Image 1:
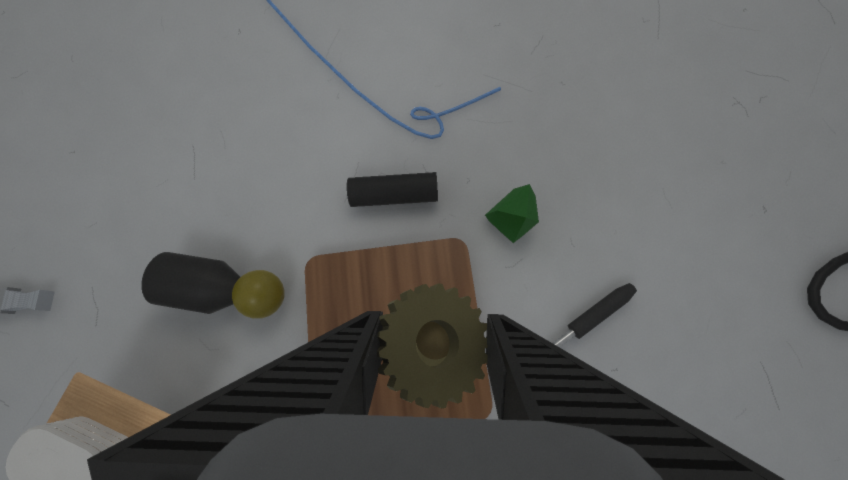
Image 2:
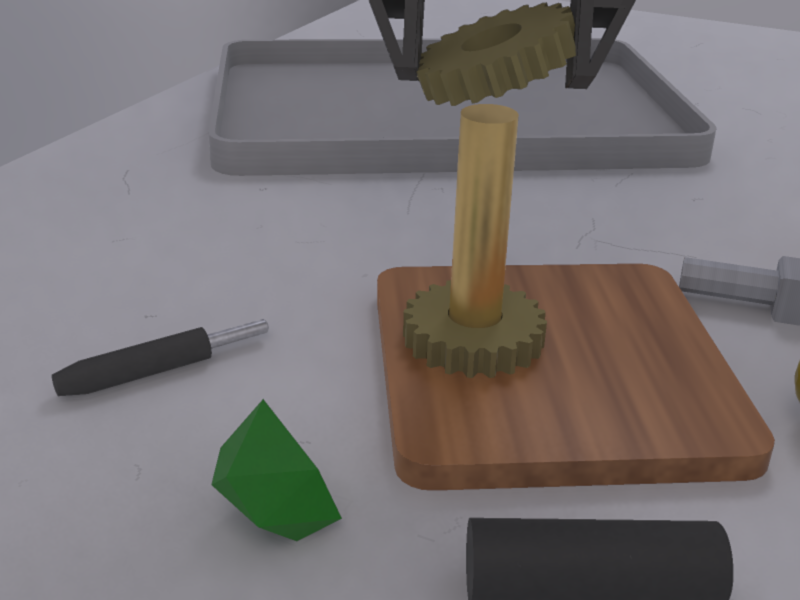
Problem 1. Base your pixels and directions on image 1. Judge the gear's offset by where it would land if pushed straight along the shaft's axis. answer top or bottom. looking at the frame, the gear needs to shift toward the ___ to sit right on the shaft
top

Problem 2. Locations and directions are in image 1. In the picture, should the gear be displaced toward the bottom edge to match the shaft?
No

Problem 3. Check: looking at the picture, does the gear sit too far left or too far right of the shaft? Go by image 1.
Too far left

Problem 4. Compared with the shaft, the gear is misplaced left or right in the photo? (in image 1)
Left

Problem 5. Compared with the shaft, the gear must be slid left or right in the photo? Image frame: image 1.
Right

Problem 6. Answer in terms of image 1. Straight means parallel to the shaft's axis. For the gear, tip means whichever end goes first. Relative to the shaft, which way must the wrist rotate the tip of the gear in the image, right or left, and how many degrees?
Right, 21.4 degrees

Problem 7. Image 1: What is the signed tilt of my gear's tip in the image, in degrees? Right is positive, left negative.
-21.4°

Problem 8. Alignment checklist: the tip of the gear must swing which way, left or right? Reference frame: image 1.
right
